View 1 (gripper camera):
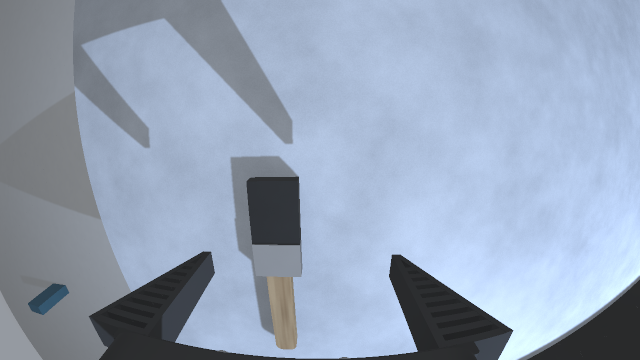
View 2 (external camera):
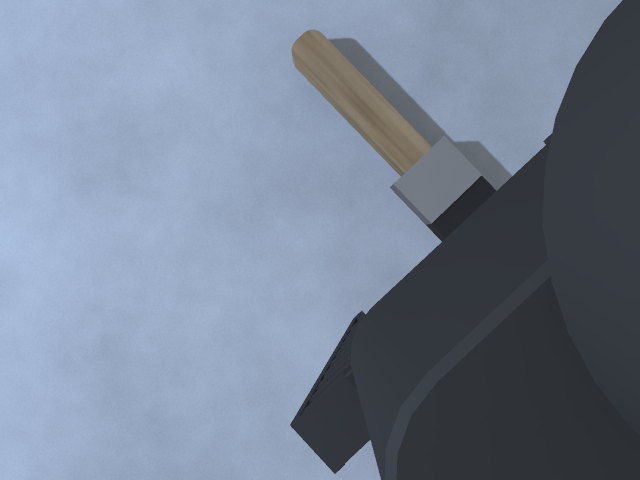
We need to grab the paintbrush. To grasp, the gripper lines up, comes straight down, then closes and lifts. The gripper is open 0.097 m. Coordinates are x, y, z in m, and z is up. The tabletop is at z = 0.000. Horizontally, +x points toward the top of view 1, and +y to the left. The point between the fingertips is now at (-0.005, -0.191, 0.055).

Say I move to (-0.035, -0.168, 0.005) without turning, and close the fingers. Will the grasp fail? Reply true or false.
false
